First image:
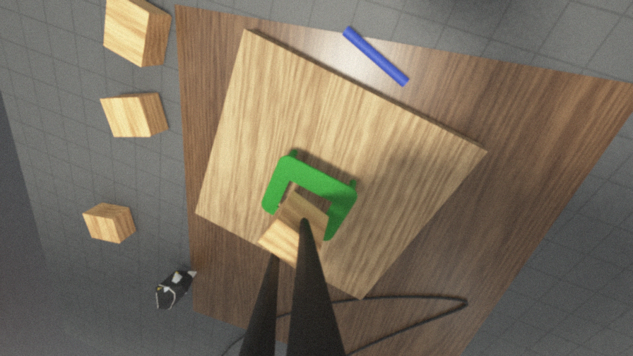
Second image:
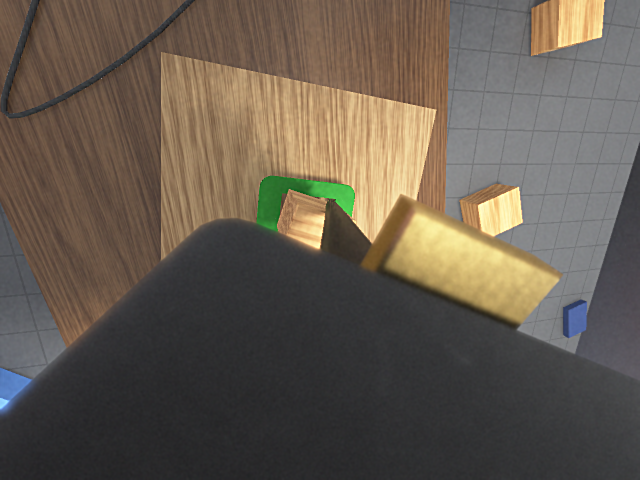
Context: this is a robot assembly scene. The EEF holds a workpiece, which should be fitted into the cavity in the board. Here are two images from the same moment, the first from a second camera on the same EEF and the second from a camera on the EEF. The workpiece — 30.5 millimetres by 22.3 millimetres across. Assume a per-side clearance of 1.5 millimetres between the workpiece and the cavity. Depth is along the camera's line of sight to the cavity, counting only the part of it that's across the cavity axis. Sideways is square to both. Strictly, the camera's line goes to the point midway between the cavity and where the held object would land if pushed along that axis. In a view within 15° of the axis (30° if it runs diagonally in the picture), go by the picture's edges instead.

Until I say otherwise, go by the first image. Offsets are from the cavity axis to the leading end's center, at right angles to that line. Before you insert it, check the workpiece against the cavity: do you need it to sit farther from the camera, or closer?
Closer
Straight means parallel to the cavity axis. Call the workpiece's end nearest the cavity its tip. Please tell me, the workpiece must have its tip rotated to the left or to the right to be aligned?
To the right.
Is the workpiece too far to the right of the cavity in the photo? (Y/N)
Y
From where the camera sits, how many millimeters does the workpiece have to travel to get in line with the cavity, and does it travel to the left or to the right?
1.5 mm, to the left
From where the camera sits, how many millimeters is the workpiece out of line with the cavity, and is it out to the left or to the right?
1.5 mm, to the right
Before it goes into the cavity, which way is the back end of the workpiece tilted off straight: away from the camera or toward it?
The back end is tilted 2° toward the camera.
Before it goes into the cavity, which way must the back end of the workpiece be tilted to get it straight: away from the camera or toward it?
The back end must be tilted 2° away from the camera.
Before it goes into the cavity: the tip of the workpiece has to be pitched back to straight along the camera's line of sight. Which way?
Toward the lens
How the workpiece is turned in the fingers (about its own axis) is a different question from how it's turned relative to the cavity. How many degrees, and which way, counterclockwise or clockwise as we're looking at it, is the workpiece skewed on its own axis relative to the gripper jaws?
3 degrees counterclockwise
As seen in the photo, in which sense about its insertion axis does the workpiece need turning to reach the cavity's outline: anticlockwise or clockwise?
anticlockwise
